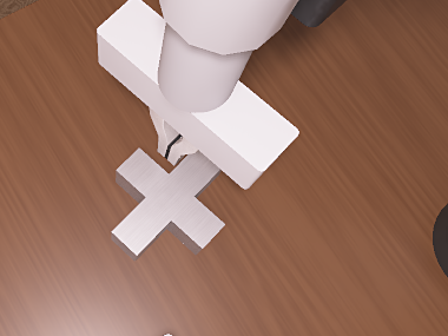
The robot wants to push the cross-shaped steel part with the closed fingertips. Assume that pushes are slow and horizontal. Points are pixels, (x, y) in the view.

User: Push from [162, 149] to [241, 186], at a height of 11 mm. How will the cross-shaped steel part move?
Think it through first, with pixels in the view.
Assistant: In the view, it goes mostly right.
The center of mass is at [167, 202].
The push's line passes above the center of mass.
Pushing right, above the center of mass, turns it clockwise.
Answer: It slides, and turns clockwise by about 45° (seen from above).
